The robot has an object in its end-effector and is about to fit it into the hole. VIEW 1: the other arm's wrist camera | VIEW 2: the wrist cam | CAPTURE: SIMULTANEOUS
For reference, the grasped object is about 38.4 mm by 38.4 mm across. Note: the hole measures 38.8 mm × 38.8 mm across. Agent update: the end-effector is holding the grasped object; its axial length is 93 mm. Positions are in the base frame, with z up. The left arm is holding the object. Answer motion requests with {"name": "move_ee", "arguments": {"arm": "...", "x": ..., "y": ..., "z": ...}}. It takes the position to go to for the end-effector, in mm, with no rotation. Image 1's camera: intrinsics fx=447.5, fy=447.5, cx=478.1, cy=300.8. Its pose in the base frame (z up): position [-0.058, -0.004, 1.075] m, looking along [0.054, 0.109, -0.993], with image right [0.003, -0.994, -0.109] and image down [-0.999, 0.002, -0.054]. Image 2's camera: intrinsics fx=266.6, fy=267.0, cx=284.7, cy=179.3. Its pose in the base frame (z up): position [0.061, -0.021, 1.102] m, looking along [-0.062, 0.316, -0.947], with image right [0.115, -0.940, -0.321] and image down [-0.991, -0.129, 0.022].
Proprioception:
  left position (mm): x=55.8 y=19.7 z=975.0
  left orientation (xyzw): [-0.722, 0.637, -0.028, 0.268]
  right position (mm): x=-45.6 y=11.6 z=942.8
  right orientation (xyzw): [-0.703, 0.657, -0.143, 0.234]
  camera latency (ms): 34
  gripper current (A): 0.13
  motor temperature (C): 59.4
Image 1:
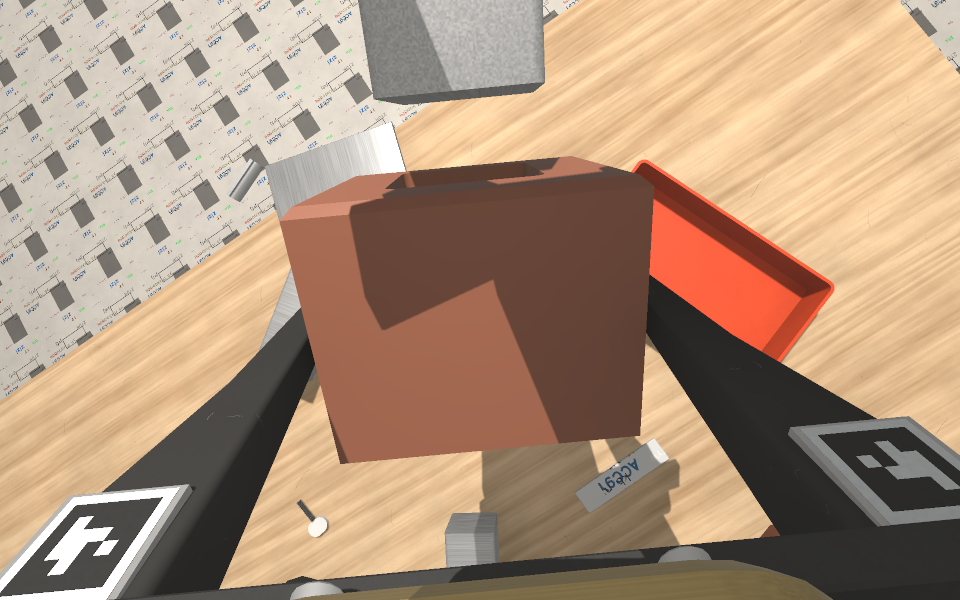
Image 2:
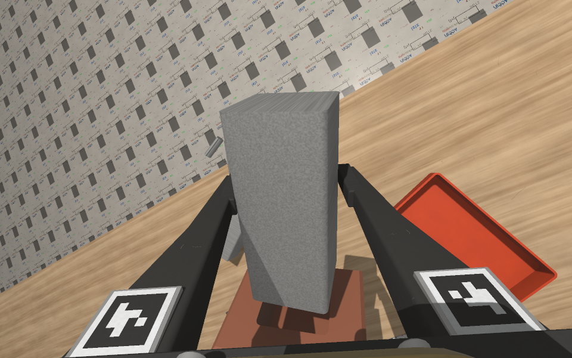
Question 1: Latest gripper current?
0.13 A
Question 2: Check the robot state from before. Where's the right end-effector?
x=-45.6 y=11.6 z=942.8
